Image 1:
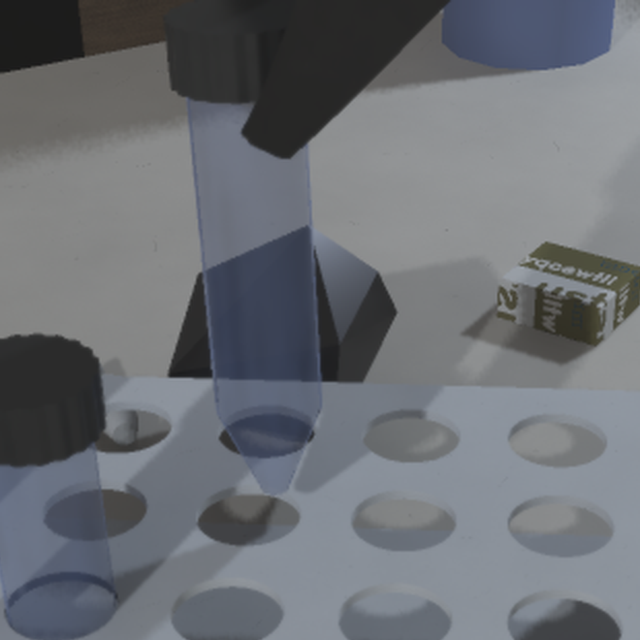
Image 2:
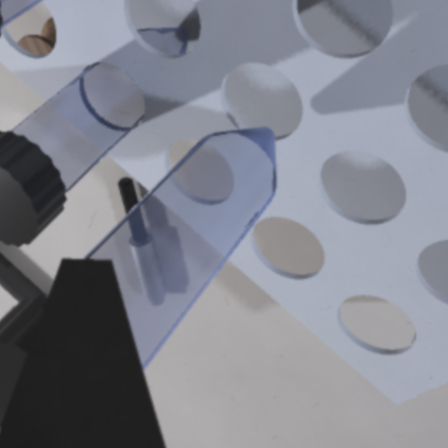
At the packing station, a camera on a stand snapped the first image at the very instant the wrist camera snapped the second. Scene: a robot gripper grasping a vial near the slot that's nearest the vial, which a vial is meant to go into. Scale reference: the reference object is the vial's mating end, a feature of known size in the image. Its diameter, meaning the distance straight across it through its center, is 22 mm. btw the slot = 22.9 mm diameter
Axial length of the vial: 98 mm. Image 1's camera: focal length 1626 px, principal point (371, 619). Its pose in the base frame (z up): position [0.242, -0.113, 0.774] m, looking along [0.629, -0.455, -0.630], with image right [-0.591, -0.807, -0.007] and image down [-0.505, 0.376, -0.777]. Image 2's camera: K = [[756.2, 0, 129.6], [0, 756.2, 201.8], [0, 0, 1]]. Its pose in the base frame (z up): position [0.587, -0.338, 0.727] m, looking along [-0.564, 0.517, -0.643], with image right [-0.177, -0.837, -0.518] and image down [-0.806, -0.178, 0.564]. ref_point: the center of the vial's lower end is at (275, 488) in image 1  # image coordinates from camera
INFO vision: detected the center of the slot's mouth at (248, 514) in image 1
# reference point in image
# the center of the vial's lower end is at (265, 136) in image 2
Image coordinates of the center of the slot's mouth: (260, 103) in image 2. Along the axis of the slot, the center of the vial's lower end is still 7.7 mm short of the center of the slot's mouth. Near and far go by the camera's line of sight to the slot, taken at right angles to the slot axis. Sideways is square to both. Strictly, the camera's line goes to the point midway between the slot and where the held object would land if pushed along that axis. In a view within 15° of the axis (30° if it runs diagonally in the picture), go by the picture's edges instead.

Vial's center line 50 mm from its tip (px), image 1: (258, 267)
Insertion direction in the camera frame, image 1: [0.01, 0.78, 0.63]
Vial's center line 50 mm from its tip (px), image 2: (171, 244)
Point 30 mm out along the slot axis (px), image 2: (207, 164)
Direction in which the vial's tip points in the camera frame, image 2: [0.51, -0.51, 0.70]
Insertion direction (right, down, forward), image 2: [0.52, -0.56, 0.64]
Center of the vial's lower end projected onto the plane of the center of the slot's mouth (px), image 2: (277, 121)
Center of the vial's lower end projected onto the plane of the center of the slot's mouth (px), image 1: (276, 518)
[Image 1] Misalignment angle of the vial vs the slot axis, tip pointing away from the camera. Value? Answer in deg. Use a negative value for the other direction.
-4
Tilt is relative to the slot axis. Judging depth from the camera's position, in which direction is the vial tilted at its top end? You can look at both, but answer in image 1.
Away from the camera's position
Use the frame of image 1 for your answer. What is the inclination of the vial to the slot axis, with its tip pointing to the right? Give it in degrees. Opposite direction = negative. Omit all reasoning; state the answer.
1
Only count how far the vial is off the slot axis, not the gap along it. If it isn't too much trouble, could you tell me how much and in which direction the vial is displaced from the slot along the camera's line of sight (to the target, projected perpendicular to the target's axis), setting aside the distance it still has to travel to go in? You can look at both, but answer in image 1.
2 mm toward the camera
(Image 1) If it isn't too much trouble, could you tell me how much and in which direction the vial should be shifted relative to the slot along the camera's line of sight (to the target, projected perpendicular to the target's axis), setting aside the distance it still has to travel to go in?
2 mm away from the camera
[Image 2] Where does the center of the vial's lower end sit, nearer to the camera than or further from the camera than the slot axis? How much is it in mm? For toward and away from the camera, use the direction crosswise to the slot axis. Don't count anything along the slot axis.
Further, 1 mm
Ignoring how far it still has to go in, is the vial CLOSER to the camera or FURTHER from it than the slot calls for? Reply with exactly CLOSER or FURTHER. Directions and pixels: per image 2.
FURTHER
